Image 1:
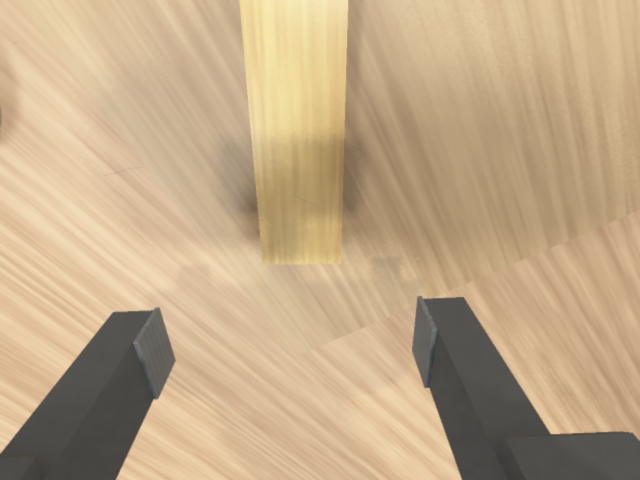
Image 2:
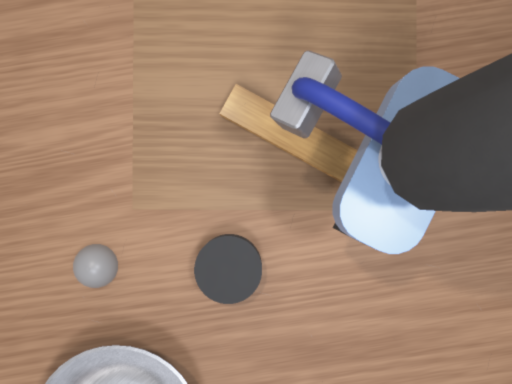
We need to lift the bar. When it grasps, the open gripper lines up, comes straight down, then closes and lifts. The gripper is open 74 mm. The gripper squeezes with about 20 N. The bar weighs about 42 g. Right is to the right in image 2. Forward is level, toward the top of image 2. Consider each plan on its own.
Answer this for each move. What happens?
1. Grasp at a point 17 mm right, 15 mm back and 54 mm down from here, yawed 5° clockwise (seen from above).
The fingers miss it, and close on air.
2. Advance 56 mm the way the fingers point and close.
It's held firmly, and lifts cleanly.
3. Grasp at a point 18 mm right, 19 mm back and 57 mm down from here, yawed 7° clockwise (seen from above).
The fingers miss it, and close on air.
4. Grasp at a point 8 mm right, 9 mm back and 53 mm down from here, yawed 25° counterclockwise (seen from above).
It slips out as the fingers close.
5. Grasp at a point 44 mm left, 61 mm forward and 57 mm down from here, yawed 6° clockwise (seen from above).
A finger hits the bar on the way in.
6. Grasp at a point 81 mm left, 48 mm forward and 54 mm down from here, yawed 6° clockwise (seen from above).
It's held firmly, and lifts cleanly.
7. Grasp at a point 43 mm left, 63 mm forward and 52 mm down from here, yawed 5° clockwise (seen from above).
A finger hits the bar on the way in.
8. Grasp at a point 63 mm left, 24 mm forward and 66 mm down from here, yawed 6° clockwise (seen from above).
A finger hits the table on the way in.
